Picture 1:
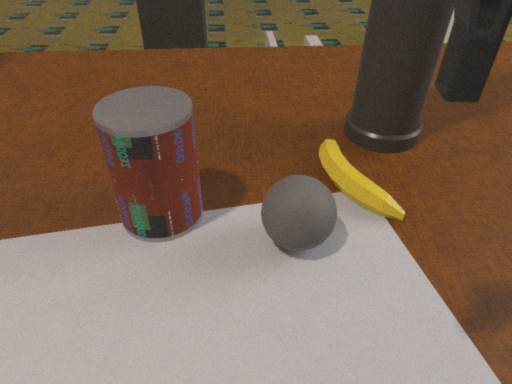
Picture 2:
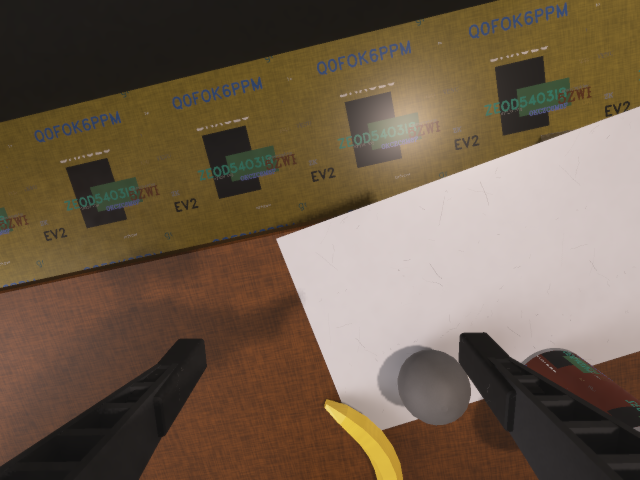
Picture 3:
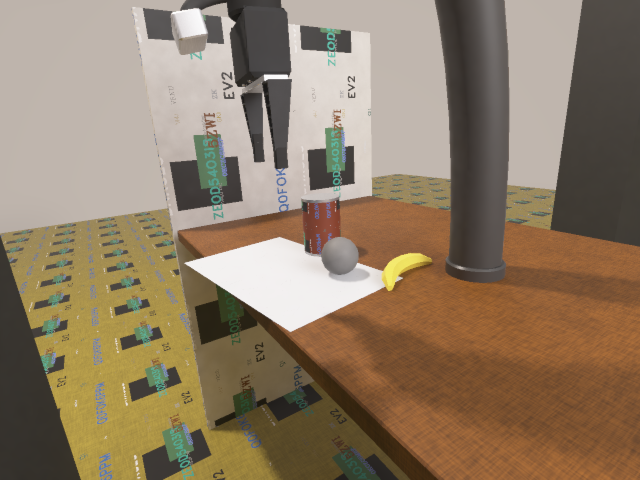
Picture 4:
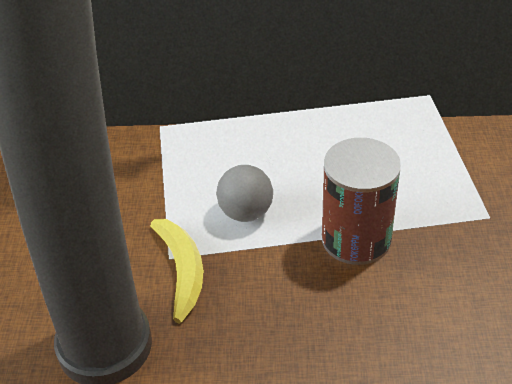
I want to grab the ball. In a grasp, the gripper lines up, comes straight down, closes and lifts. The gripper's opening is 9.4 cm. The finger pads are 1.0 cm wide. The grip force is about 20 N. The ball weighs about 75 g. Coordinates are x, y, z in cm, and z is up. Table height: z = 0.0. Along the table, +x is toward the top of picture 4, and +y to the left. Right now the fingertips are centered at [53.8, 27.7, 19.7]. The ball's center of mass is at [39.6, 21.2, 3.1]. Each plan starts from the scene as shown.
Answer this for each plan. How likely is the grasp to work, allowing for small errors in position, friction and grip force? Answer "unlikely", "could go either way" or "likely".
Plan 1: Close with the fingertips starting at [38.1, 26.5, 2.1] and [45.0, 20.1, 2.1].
unlikely
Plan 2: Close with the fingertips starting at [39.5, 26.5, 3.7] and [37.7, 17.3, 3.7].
likely
